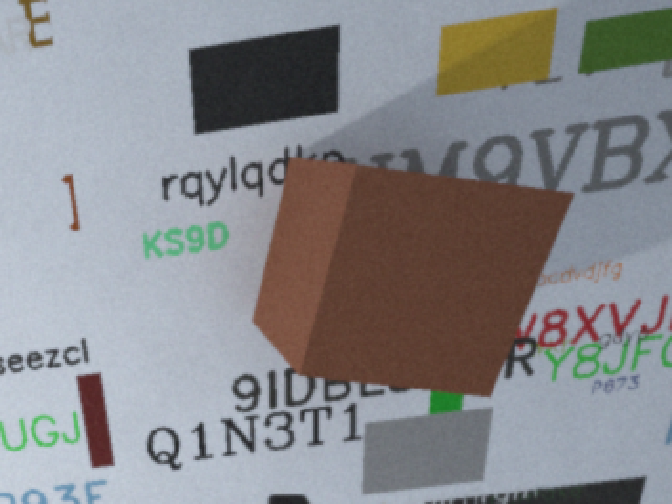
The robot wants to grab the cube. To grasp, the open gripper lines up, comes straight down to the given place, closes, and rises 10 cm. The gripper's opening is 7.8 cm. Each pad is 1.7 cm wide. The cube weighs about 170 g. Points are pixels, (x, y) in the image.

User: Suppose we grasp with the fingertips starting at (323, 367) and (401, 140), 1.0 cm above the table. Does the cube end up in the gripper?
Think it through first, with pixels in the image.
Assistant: Way in: clear.
The fingers overlap it by 4.7 cm from their tips.
Width at the pads: 5.8 cm
Once gripped, the pads press on it head-on.
Weight: about 170 g
Center of mass: (383, 269), 0.1 cm horizontally from the middle of where it's gripped
The pads can hold that.
Answer: Yes.
